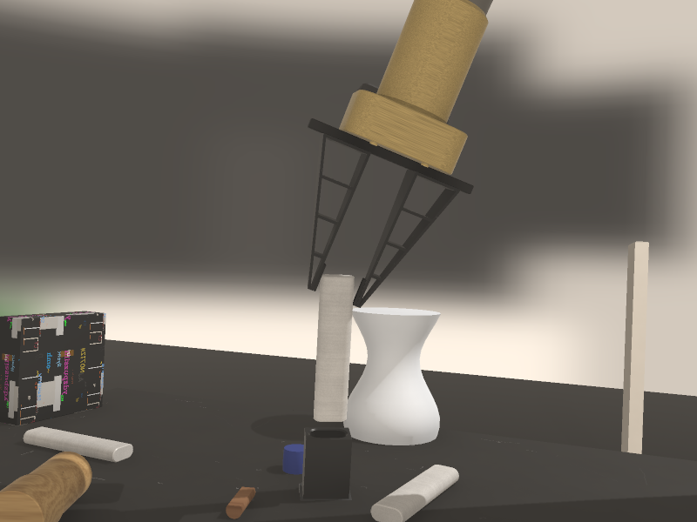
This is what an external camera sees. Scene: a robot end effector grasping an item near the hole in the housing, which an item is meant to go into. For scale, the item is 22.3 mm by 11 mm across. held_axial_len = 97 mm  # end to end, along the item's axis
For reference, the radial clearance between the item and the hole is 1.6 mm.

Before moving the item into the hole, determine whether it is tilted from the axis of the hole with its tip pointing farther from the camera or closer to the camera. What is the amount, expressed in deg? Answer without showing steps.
0 degrees
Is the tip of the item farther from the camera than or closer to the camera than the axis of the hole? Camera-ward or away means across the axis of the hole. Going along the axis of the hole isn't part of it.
Closer
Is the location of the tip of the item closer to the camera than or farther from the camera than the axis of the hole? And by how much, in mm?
Closer, 7.8 mm
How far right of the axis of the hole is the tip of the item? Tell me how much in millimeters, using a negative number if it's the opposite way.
+0.8
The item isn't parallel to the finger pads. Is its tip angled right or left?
Right
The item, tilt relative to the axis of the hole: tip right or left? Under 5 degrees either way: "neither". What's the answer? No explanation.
neither
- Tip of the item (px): [330, 419]
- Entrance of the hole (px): [328, 433]
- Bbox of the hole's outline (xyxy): [309, 428, 346, 437]
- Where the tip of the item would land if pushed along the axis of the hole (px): [329, 437]
